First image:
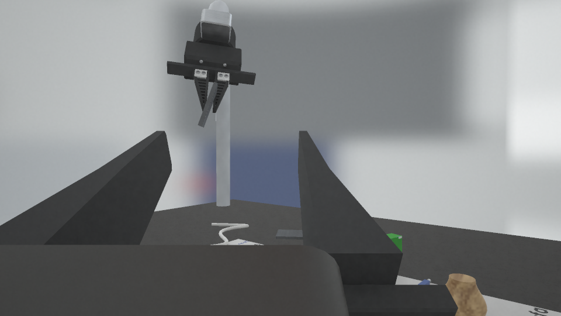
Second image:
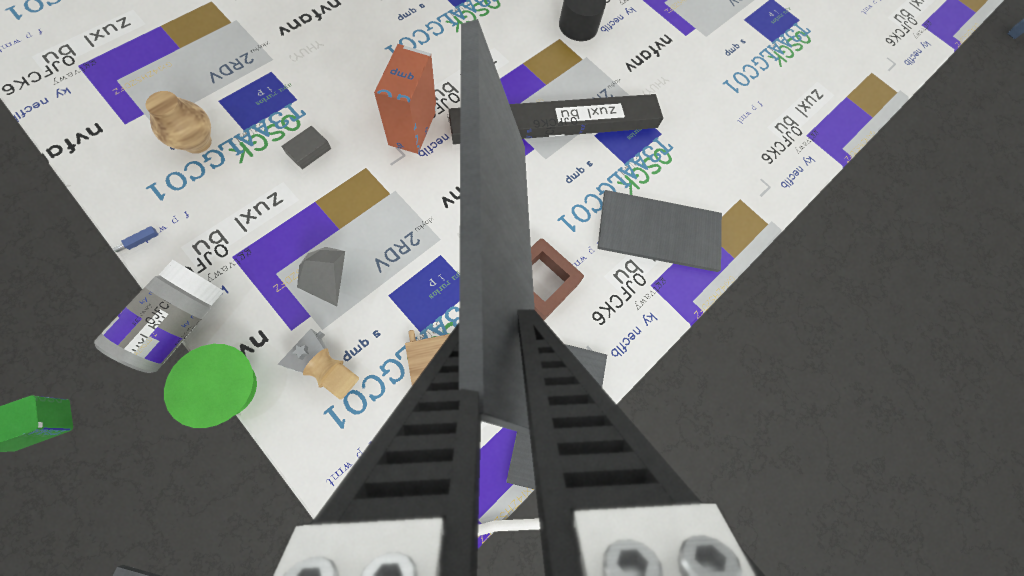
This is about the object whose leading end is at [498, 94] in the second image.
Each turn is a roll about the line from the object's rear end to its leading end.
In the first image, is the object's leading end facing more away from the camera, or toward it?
Toward
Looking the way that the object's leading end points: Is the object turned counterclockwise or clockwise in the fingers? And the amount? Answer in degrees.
15.6° counterclockwise
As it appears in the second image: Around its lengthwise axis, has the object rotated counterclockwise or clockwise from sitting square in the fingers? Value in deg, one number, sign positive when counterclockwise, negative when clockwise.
15.6
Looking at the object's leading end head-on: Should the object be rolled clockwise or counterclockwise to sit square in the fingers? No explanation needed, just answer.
Counterclockwise
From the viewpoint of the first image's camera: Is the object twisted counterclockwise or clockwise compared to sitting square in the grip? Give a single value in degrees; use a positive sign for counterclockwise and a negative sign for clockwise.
-15.6
